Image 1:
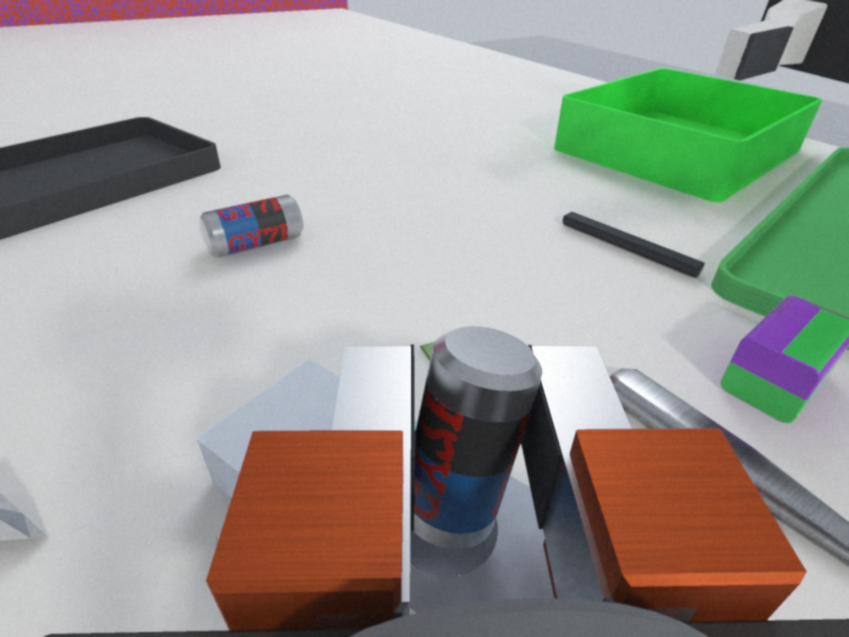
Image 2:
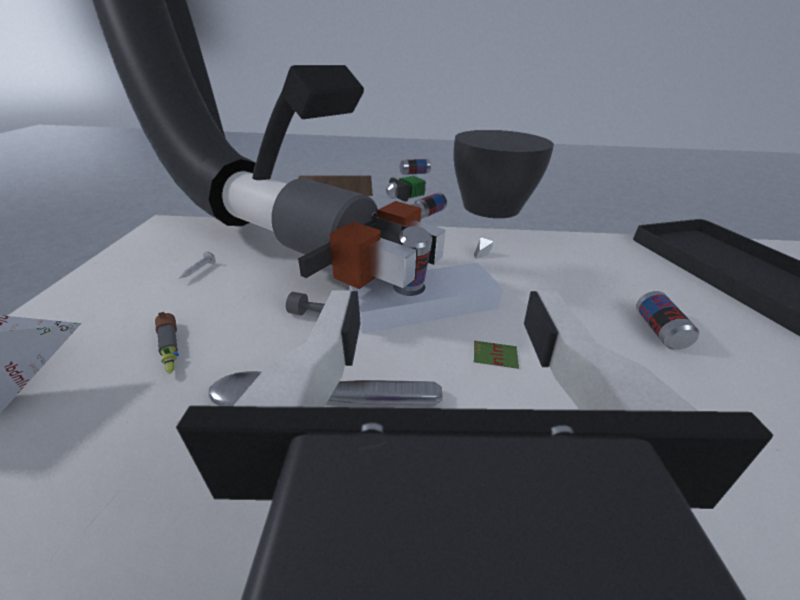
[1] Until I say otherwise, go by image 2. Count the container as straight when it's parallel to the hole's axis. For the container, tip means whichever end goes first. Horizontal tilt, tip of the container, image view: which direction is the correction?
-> Right
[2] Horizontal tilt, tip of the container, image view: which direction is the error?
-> Left
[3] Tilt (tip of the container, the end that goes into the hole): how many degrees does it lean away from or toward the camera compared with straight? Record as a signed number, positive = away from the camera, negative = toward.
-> 13°
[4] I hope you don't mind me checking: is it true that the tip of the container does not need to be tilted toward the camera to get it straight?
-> No
